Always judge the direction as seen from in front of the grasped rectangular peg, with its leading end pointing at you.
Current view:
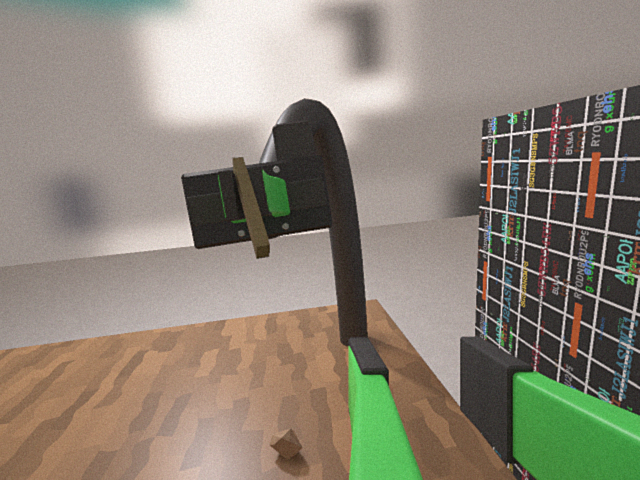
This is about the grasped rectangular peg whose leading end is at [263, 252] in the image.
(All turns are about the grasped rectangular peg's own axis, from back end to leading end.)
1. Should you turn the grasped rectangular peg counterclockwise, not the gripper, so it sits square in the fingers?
yes
